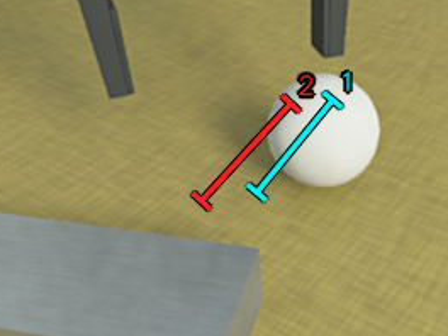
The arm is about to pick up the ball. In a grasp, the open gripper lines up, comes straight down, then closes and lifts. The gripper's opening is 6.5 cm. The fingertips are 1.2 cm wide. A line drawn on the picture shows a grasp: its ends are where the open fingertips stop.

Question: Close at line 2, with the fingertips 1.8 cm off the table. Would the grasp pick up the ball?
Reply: No
